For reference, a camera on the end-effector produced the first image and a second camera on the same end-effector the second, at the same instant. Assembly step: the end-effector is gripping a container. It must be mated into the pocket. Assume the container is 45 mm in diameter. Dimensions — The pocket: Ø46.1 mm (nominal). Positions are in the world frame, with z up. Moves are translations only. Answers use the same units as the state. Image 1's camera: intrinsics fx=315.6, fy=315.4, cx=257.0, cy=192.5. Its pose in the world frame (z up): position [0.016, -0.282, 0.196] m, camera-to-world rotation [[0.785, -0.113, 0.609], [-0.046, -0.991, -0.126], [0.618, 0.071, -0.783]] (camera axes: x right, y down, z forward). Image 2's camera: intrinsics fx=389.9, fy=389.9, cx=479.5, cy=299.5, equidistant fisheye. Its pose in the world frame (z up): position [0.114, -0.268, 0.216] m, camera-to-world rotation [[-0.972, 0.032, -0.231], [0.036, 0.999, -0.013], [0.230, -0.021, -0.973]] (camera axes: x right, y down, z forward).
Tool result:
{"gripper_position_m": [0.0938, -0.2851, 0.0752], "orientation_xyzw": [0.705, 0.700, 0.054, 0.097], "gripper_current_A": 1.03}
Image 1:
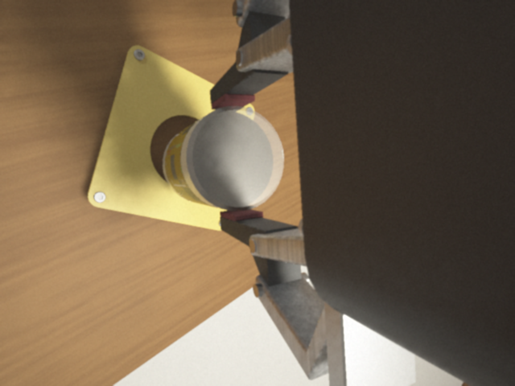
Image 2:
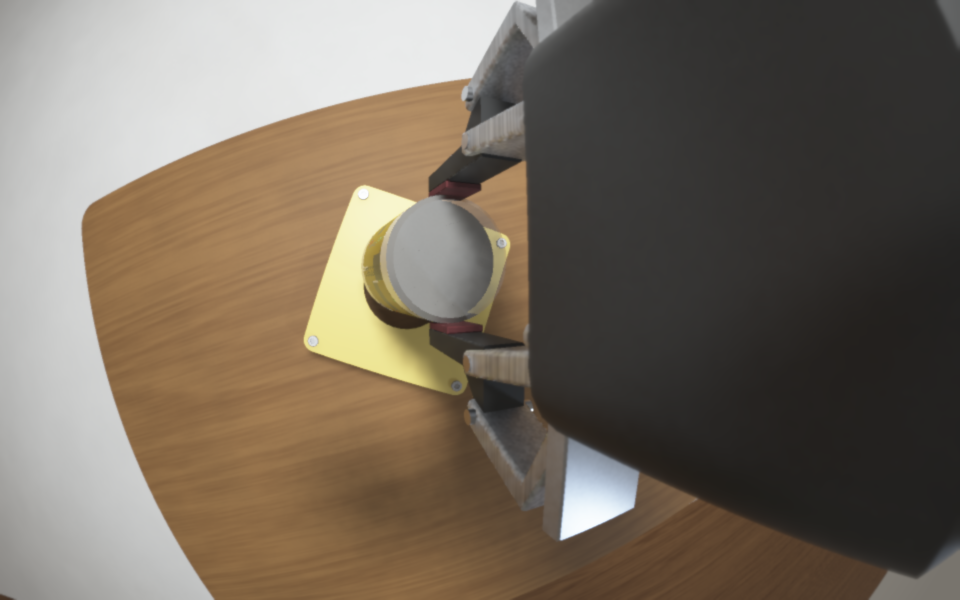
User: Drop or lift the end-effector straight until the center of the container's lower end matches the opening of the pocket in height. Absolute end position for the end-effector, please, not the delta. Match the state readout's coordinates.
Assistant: [0.0938, -0.2851, 0.0589]
